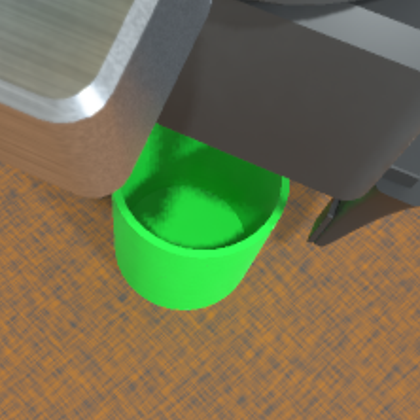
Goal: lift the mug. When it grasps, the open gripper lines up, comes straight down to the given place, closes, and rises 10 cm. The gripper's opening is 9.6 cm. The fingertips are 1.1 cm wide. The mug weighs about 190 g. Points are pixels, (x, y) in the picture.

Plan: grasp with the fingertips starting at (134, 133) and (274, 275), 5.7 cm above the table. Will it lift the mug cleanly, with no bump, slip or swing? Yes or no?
Yes
